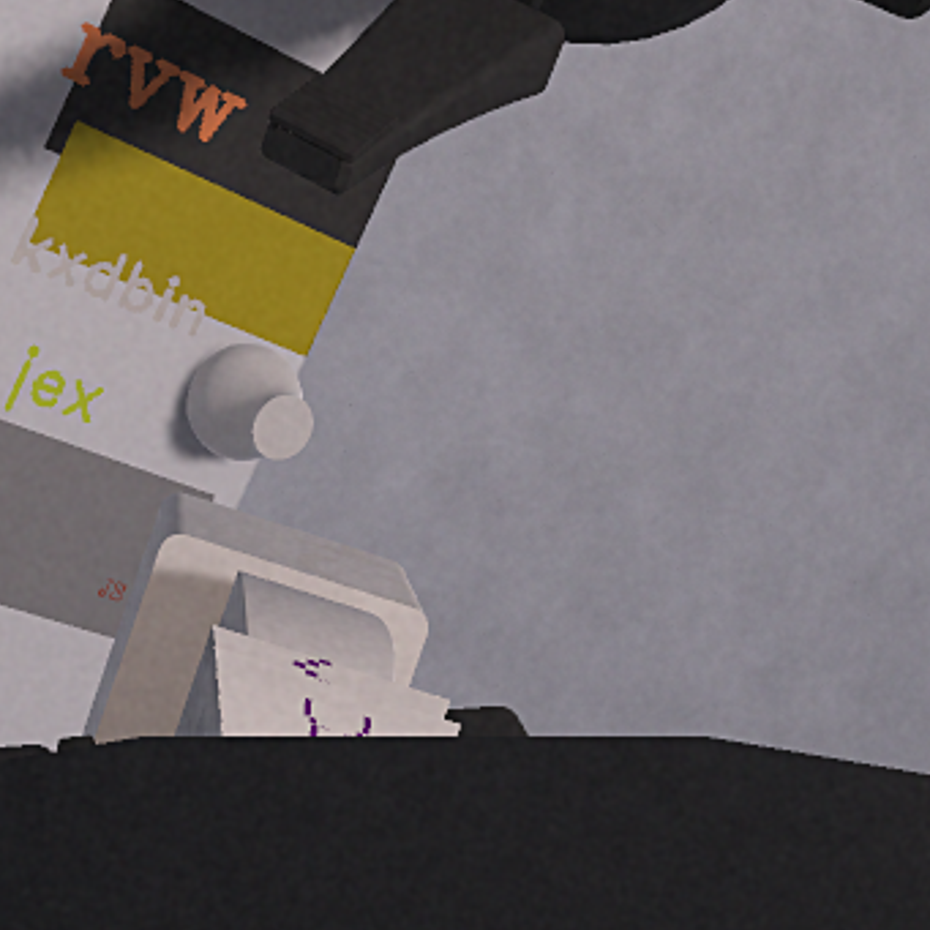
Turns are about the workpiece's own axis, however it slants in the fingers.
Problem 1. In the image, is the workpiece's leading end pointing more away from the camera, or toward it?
Away
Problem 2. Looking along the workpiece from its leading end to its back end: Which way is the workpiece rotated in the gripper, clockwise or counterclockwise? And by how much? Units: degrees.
23.1° counterclockwise
